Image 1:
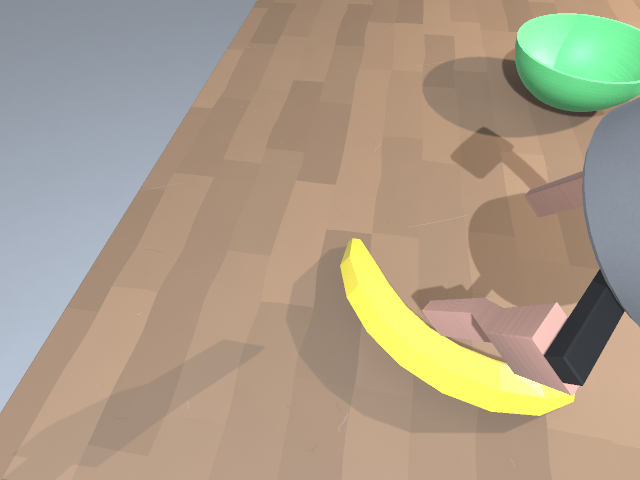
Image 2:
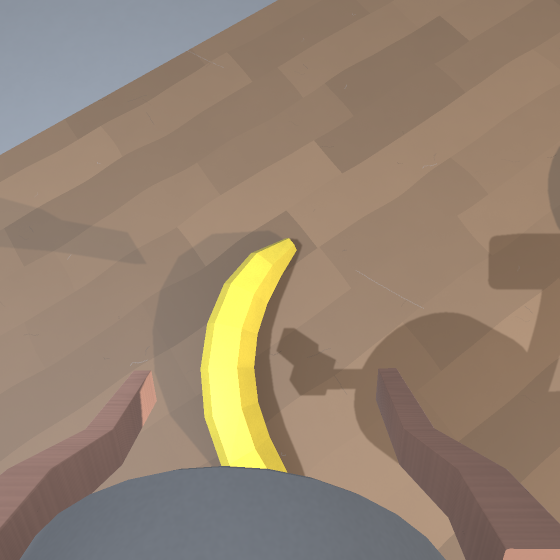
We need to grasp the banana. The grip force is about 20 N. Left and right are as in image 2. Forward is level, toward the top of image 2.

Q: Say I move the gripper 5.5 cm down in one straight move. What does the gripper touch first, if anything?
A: Nothing
